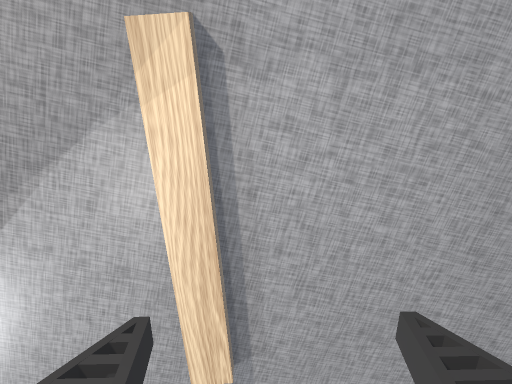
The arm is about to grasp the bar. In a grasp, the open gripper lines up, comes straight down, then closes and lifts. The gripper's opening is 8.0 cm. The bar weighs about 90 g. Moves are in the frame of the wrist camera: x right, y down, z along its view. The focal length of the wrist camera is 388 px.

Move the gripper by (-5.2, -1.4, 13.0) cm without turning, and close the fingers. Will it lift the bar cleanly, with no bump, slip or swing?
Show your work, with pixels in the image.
Open fingertips: (125, 238) and (247, 236)
Their height above the table: 1.3 cm
Way in: clear.
The fingers overlap it by 0.4 cm from their tips.
Width at the pads: 3.2 cm
Once gripped, the pads press on it head-on.
Weight: about 90 g
Center of mass: (191, 231), 0.1 cm horizontally from the middle of where it's gripped
The pads can hold that.
Answer: Yes.
